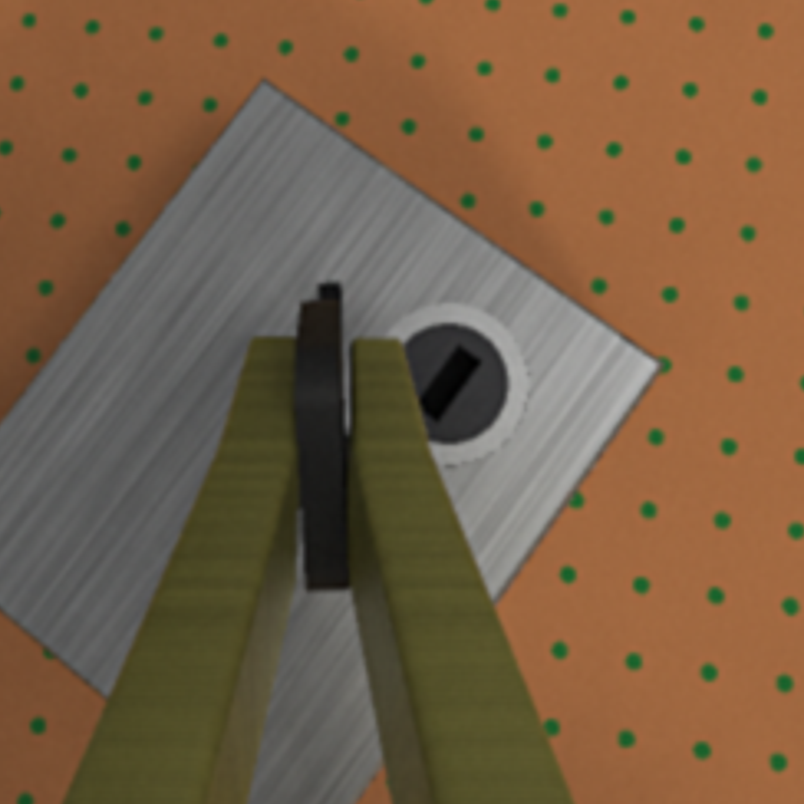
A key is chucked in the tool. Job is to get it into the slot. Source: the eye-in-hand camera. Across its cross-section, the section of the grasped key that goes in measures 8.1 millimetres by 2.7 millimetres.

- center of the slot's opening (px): (448, 383)
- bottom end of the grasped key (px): (331, 308)
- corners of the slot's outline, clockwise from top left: (458, 343), (482, 361), (437, 423), (413, 405)
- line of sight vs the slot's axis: 6°
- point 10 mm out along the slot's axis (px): (442, 376)
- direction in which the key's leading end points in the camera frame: [-0.02, -0.15, 0.99]
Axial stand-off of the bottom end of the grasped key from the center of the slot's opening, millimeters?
Can't tell exactly when looking along the axis: roughly 0 to 20 mm. A side view would settle it.
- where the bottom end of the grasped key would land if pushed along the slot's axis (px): (333, 310)
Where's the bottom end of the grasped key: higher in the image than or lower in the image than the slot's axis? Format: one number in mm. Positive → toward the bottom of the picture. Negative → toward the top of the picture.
-9
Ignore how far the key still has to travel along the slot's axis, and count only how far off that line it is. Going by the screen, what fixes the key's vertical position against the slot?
Bring it lower
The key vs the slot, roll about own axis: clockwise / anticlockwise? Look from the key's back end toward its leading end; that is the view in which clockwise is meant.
anticlockwise
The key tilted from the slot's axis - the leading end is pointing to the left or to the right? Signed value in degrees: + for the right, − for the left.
-6
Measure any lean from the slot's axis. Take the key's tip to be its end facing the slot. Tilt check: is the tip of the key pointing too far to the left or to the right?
left
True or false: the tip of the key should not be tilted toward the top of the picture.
True
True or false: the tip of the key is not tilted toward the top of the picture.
False
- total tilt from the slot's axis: 23°
